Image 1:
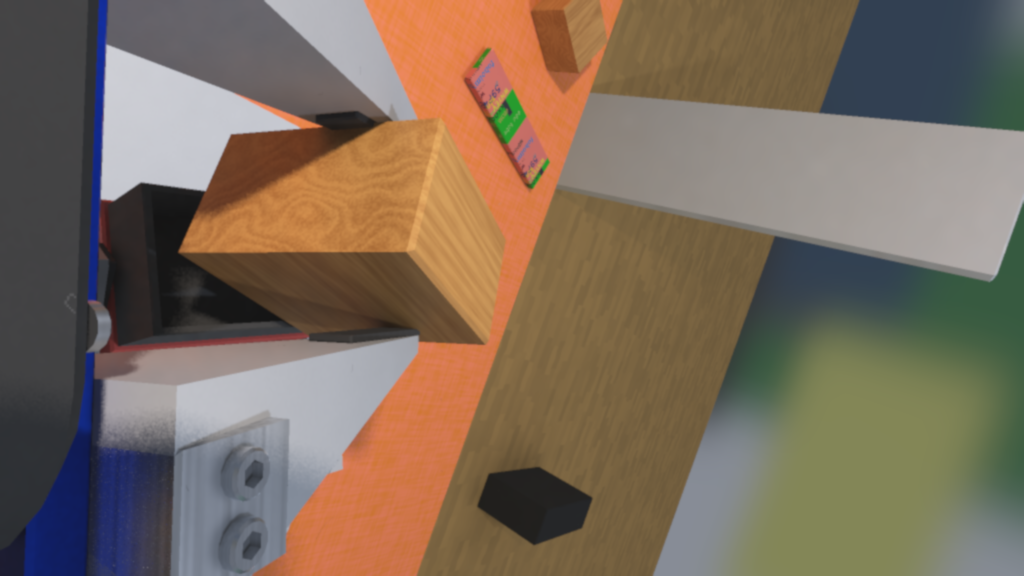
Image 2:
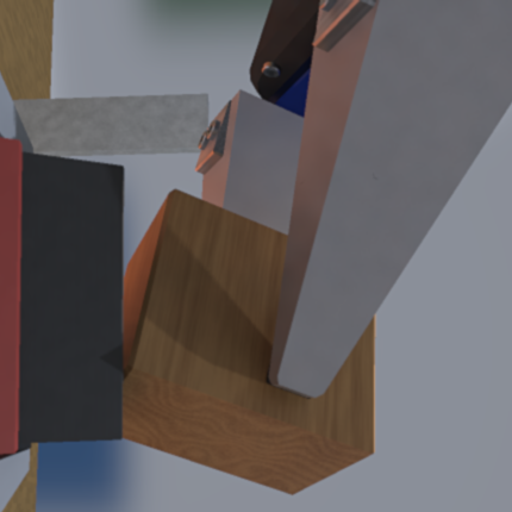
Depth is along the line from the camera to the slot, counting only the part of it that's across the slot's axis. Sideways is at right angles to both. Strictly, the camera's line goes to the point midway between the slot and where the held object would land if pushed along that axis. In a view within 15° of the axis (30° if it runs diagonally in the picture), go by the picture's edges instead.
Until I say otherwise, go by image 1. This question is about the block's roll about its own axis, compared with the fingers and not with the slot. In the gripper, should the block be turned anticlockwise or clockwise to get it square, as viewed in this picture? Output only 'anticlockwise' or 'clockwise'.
anticlockwise
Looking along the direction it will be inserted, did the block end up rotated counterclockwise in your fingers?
No
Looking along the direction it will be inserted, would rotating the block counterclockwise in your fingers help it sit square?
Yes
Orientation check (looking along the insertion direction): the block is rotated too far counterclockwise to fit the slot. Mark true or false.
False
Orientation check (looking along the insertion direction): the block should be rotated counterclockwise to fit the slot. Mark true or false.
True
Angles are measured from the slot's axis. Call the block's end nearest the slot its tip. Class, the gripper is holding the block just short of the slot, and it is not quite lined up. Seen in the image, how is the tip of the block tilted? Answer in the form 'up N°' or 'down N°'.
up 17°
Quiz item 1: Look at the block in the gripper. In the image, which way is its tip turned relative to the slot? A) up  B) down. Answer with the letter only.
A
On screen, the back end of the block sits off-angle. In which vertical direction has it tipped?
Down
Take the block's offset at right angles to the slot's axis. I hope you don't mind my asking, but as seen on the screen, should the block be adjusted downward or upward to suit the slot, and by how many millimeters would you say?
Downward, 2.6 mm
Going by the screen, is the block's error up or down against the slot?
The error is up on the screen.
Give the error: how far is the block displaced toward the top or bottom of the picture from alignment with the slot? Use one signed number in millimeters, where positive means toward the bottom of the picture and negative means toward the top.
-2.6 mm
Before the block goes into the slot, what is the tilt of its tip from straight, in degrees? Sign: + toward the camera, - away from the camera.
+14°
